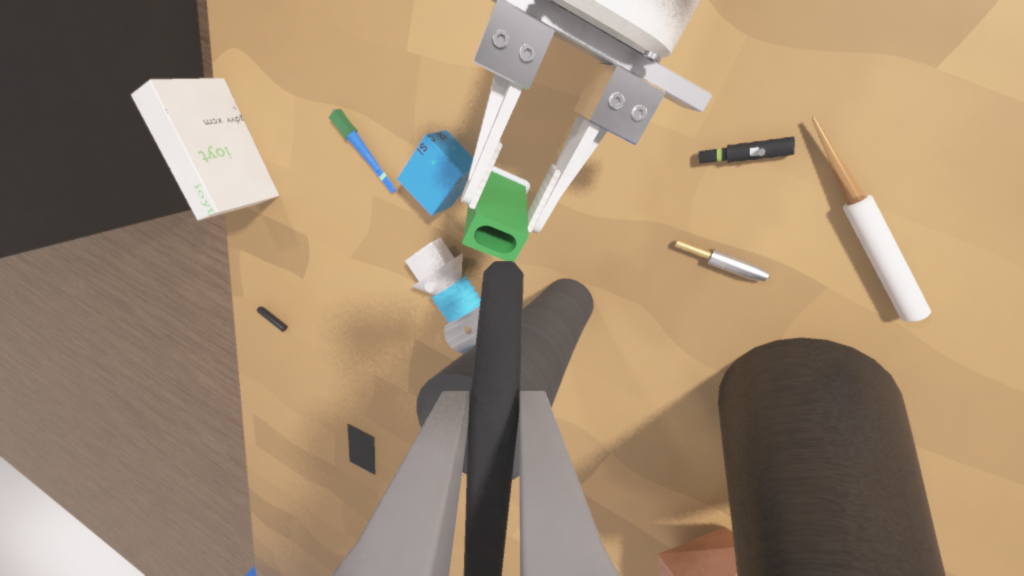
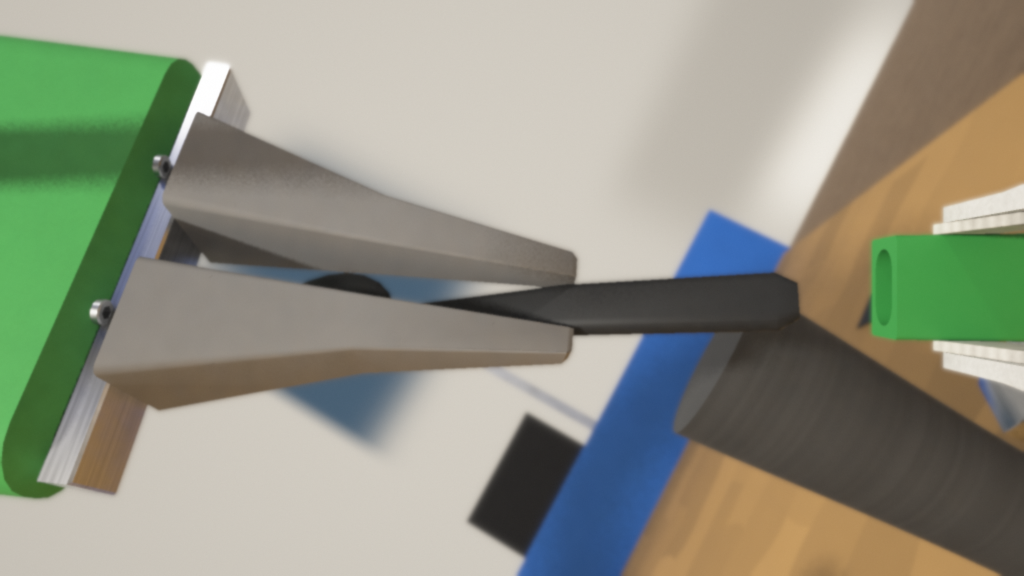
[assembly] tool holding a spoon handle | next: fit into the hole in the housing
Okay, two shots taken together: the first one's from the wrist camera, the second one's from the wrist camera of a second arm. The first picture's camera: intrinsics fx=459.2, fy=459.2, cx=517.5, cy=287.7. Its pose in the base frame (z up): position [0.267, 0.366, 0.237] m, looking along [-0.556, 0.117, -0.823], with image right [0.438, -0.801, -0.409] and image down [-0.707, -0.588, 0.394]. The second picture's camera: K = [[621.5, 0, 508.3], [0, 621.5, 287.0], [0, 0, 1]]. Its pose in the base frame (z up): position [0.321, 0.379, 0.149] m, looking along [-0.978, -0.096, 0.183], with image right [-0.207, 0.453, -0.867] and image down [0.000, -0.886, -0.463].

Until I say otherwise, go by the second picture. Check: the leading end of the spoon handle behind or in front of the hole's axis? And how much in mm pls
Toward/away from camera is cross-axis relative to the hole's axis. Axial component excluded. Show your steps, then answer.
The second picture: leading end at [798, 300], hole at [883, 287]
The first picture: leading end at [504, 264], hole at [495, 239]
Let g be the gap along the axis, d the offset away from the second picture's camera, and s the offset downward in the second picture
s ≈ 2.5 mm
In the second picture it looks 13.9 mm out along the axis: 0.94 g + 0.33 d = 13.9
In the first picture it looks 7.4 mm out along the axis: 0.54 g + 0.79 d + 0.3 s = 7.4
Solving: g = 15.6 mm, d = -2.2 mm
=> in front, 2.2 mm
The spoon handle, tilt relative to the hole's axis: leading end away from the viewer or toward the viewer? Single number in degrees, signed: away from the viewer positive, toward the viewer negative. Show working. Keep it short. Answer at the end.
If it were straight, the spoon handle would be seen about 77° from end-on
It's seen about 89° from end-on
Its rear end leans 89 - 77 = 12° away from the viewer, so its leading end points toward the viewer
=> -12
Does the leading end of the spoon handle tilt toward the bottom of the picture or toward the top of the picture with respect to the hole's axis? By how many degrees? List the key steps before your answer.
Leading end at [798, 300]
50 mm back along its center line: [553, 310]
If it were straight, that would be at [541, 299]
The difference has a component of 11.9 px toward the bottom of the picture
At about 4.62 px/mm, that's 11.9 / 4.62 = 2.6 mm
Its rear end leans asin(2.6 / 50) = 3° that way, so its leading end points toward the top of the picture
=> up, 3°
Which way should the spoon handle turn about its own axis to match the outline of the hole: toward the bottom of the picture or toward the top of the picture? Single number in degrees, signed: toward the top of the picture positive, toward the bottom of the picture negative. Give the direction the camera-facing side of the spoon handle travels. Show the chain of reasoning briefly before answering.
Across its leading end, its midline runs from [797, 283] to [800, 317]
Matched to the hole, that would run from [797, 281] to [800, 319]
So it's rolled about 26° toward the top of the picture
=> -26
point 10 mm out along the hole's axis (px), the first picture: [494, 256]
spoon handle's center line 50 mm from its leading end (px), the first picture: [493, 422]
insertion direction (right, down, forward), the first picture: [-0.01, -0.62, 0.78]
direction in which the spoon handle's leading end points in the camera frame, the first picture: [0.03, -0.77, 0.64]
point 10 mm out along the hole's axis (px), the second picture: [826, 287]
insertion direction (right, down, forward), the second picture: [0.98, 0.00, -0.21]
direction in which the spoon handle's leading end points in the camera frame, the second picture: [0.92, -0.05, -0.40]
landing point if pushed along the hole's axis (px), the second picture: [887, 300]
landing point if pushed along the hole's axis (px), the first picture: [504, 237]
